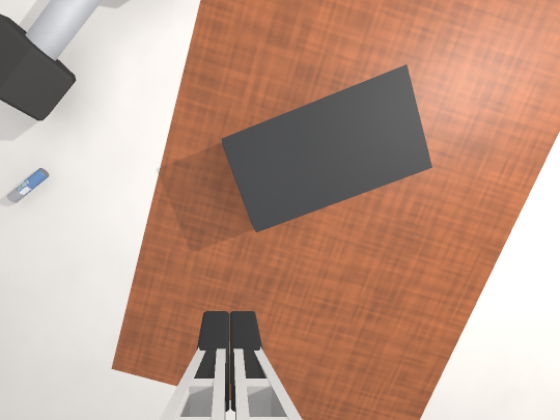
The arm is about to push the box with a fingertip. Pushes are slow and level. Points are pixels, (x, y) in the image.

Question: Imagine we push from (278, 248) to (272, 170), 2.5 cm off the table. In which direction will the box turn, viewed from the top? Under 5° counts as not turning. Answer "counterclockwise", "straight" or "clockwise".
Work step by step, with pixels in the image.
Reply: In the image, it goes mostly up.
The center of mass is at (317, 155).
The push's line passes left of the center of mass.
Pushing up, left of the center of mass, turns it clockwise.
Answer: clockwise
